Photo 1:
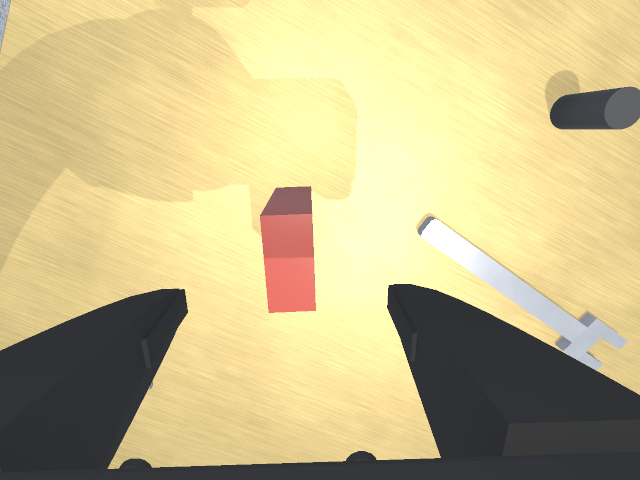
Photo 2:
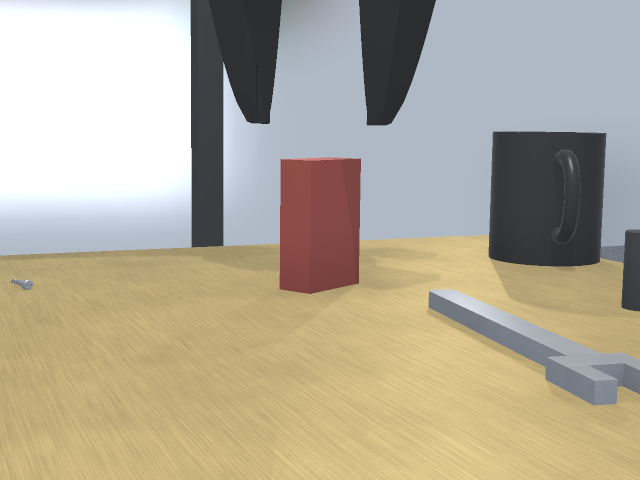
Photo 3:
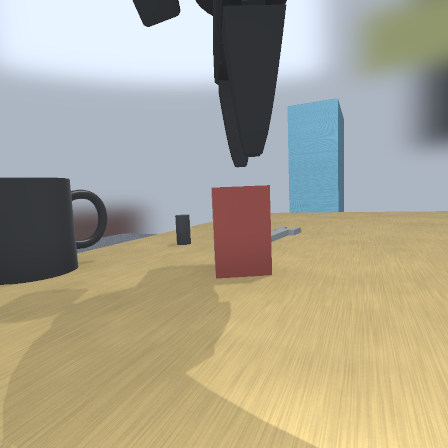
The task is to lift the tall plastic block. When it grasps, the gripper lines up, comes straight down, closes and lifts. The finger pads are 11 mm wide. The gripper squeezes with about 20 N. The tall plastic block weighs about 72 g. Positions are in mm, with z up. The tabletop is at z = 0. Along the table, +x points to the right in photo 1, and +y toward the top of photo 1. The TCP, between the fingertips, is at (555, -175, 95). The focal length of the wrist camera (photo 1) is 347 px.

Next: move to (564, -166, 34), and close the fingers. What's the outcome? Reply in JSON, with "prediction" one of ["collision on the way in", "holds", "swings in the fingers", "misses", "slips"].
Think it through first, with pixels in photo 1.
Open fingertips: (237, 233) and (381, 231)
Their height above the table: 34 mm
Way in: clear.
The fingers overlap it by 41 mm from their tips.
Width at the pads: 22 mm
Once gripped, the pads press on it head-on.
Weight: about 72 g
Center of mass: (293, 240), 3 mm horizontally from the middle of where it's gripped
The pads can hold that.
Answer: {"prediction": "holds"}

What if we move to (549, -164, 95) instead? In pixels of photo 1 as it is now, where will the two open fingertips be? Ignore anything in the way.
(167, 273) and (373, 269)

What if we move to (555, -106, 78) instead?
(180, 118) and (388, 116)

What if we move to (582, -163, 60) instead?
(263, 243) and (428, 240)
